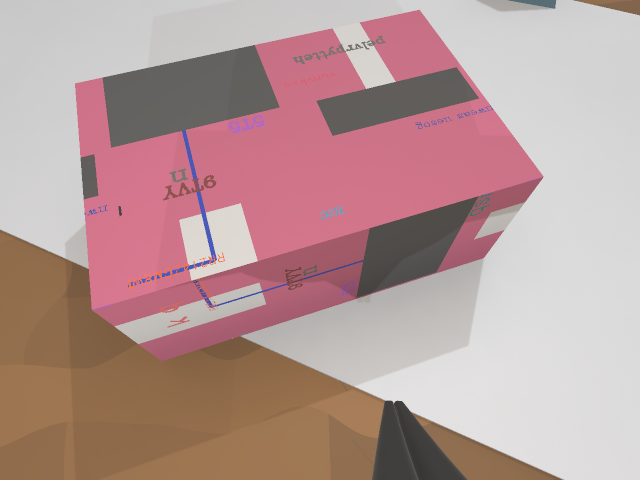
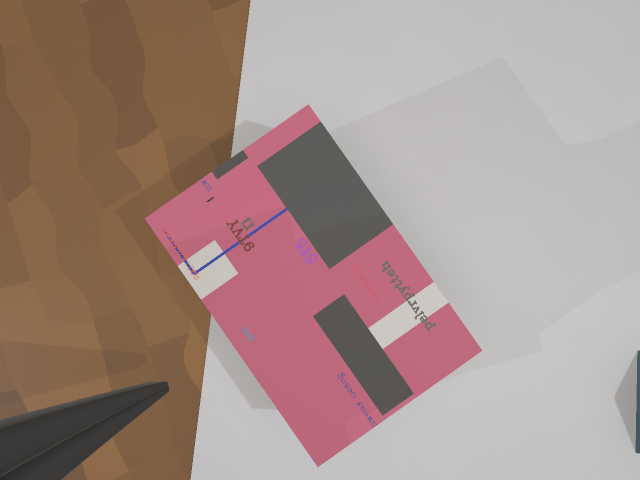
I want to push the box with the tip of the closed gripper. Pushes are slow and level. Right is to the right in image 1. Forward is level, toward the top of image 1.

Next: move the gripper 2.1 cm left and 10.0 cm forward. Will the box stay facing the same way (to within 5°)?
No
